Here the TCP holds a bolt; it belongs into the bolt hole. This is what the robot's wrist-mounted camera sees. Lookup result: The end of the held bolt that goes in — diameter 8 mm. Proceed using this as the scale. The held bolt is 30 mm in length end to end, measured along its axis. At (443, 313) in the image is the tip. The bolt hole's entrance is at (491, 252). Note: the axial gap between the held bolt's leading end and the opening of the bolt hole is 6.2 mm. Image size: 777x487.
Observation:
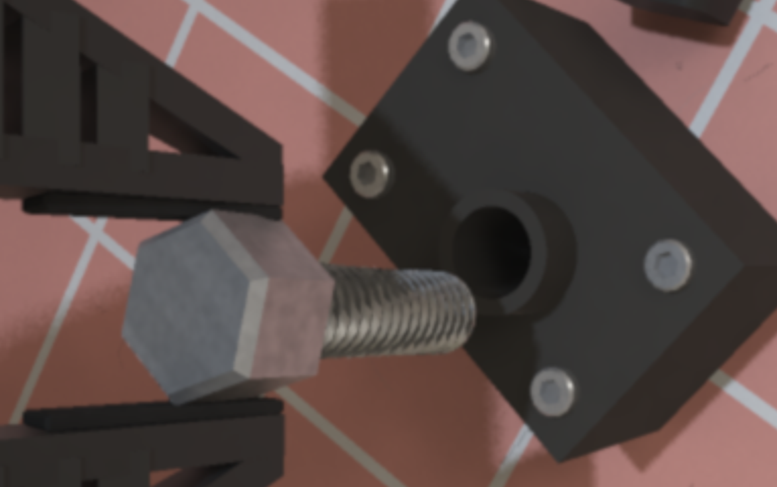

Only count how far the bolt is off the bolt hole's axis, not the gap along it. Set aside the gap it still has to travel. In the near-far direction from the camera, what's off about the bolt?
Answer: It's too far from the camera.

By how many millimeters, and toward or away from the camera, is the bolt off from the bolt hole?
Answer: 1.5 mm away from the camera.

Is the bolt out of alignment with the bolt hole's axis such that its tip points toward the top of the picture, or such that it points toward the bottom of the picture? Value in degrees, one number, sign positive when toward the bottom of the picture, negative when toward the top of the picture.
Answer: 3.1

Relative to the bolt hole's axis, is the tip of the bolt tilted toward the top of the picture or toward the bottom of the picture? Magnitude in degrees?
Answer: 3.1° down
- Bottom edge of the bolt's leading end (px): (442, 353)
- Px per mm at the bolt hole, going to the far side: 8.4
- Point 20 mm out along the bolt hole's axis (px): (354, 250)
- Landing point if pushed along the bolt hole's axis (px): (480, 310)
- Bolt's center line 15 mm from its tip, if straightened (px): (332, 320)
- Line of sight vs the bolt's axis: 36.2°
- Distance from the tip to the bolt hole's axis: 6.0 mm
